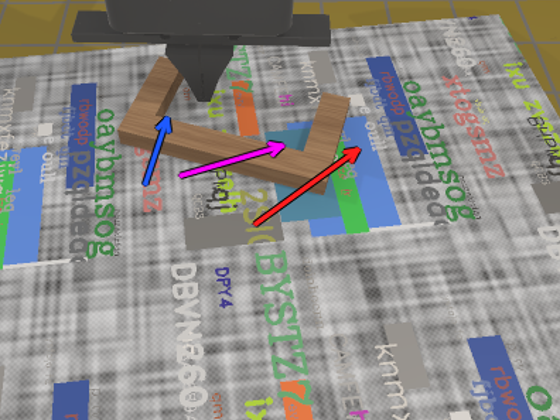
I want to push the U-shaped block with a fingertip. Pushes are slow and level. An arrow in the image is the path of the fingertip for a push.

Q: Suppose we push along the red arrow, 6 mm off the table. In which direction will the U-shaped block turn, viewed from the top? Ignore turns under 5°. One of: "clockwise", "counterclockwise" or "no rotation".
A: counterclockwise
